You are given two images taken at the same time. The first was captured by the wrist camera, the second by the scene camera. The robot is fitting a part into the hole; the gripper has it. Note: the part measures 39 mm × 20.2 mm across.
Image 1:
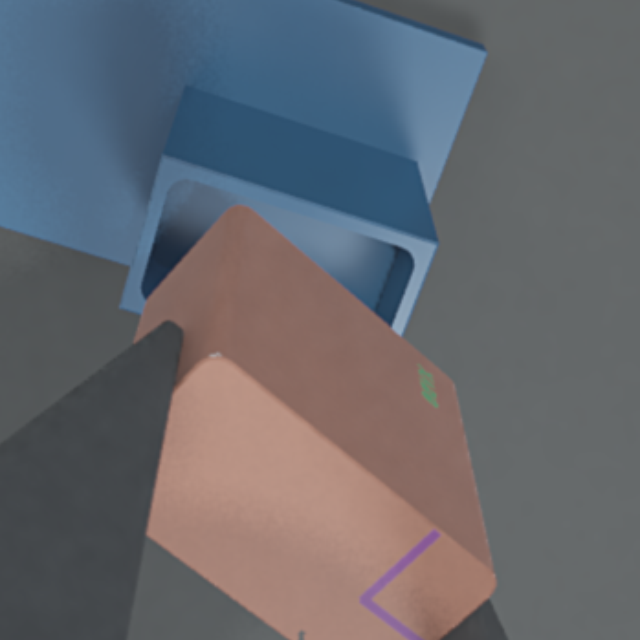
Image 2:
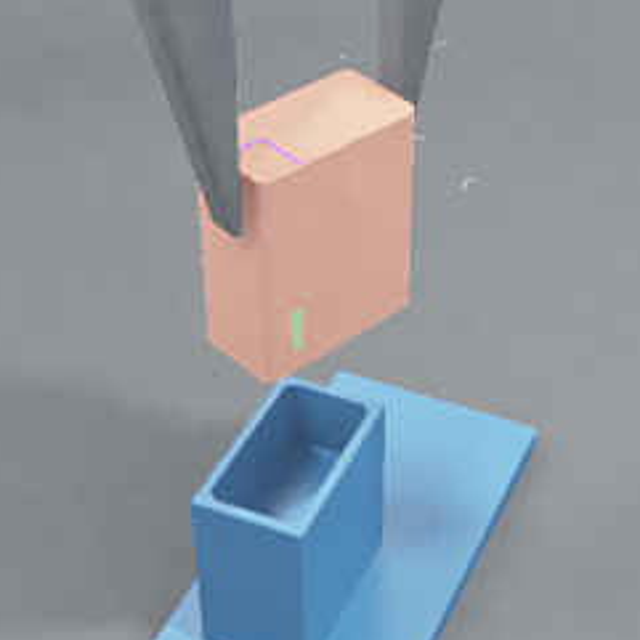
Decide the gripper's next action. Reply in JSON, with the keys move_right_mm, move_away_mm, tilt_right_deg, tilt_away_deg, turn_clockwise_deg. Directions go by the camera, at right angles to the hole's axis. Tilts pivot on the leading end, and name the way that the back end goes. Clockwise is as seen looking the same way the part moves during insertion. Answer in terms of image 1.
{"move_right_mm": -3.8, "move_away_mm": 5.4, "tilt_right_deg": 1, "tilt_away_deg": 0, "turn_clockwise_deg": -24}
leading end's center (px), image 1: (302, 349)
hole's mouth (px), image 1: (277, 276)
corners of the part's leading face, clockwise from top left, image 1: (238, 196), (462, 388), (359, 487), (136, 310)
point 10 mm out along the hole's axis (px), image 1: (276, 299)
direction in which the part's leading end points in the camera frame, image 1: [0.01, -0.48, 0.88]
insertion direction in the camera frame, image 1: [0.00, -0.48, 0.88]
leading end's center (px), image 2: (310, 320)
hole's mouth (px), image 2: (291, 450)
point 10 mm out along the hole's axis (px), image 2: (290, 418)
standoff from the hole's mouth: 42.1 mm
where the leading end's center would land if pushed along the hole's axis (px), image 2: (313, 464)
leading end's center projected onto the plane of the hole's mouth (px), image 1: (302, 245)
